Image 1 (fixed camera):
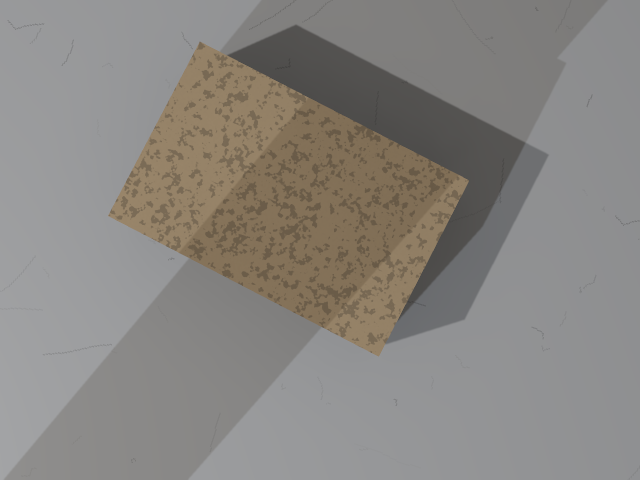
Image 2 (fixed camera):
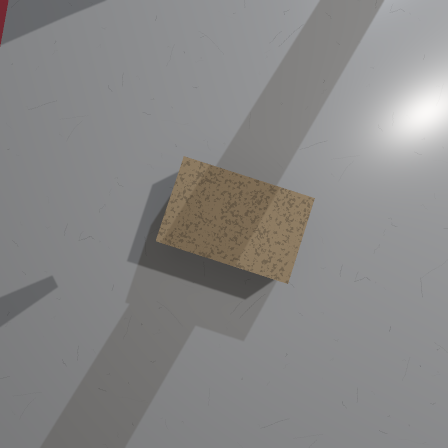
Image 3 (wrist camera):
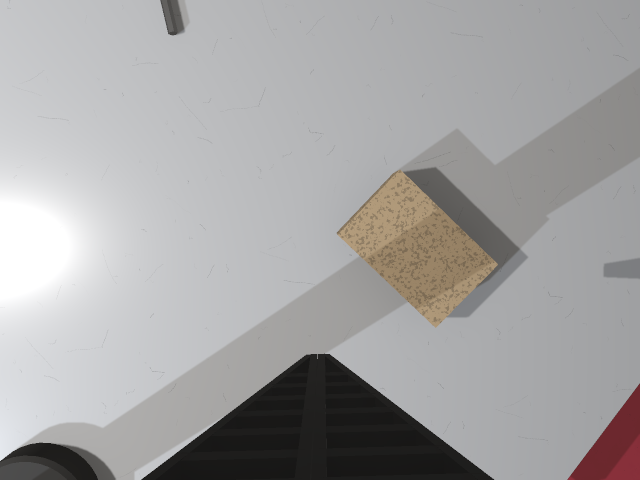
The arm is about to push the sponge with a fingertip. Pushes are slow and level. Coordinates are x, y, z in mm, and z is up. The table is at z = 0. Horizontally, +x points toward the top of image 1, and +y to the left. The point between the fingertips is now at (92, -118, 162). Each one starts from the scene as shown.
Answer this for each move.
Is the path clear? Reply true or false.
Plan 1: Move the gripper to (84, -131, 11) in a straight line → true
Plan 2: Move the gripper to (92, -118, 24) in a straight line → true
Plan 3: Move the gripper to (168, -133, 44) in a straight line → true
